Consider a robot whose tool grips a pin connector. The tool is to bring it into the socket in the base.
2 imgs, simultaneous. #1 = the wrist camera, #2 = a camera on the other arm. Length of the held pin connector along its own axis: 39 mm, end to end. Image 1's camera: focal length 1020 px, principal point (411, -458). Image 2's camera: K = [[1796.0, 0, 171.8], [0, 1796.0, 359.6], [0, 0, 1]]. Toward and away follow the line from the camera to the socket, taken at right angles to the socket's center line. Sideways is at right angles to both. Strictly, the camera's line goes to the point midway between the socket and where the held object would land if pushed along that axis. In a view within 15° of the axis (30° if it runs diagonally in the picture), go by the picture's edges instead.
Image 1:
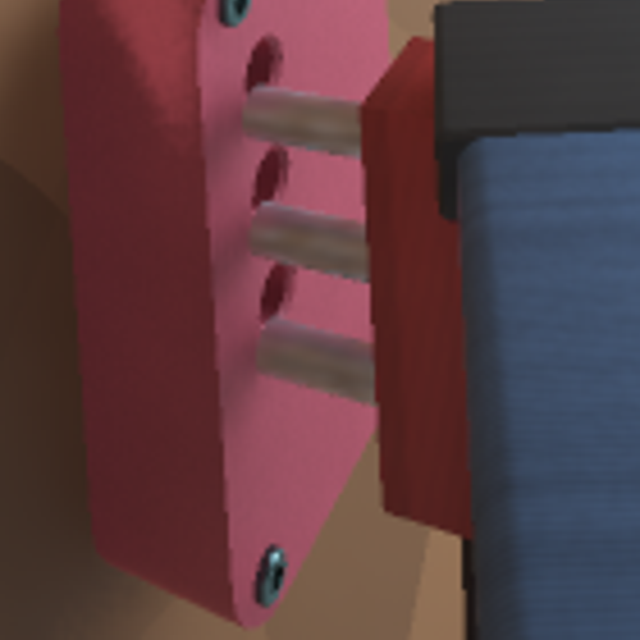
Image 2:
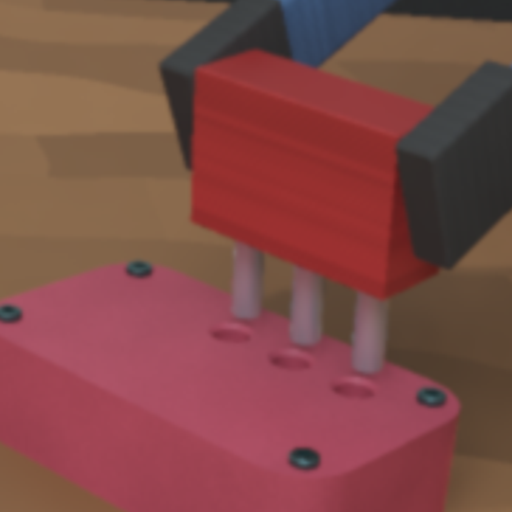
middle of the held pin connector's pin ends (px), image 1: (260, 228)
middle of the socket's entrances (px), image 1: (271, 182)
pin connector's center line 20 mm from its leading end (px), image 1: (446, 270)
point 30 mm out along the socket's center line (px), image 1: (542, 251)
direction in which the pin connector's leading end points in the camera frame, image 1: [-0.93, 0.05, 0.36]
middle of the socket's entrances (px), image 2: (291, 359)
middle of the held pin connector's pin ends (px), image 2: (305, 337)
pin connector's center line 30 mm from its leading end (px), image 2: (318, 152)
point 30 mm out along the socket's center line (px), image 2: (311, 169)
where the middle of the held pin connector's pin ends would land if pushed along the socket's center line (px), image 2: (304, 347)
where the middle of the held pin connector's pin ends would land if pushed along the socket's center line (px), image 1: (247, 225)

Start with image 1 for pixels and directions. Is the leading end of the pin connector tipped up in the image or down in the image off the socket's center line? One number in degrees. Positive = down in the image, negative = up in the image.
2

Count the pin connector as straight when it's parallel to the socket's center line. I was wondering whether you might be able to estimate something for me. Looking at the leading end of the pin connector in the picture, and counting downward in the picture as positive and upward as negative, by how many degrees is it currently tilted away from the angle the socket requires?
+2°

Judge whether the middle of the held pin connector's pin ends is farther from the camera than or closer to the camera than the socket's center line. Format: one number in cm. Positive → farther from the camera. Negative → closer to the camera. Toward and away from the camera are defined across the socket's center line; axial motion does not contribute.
-0.28

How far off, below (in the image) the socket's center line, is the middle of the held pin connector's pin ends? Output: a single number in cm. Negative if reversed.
0.41

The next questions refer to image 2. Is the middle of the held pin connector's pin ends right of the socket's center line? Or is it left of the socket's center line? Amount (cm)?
right, 0.17 cm

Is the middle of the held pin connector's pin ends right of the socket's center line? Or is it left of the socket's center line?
right
